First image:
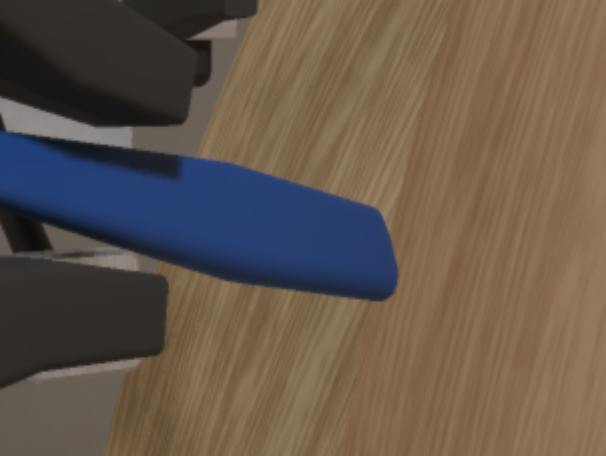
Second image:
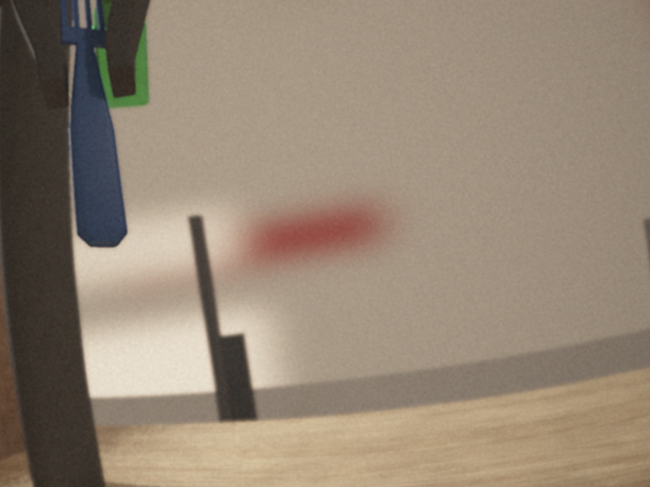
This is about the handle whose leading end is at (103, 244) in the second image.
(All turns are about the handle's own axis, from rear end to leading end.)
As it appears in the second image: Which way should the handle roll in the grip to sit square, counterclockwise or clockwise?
Counterclockwise

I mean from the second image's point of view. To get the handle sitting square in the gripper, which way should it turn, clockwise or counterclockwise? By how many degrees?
22° counterclockwise

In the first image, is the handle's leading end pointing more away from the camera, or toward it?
Away

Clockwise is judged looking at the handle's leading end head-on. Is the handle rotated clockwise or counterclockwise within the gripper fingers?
Clockwise
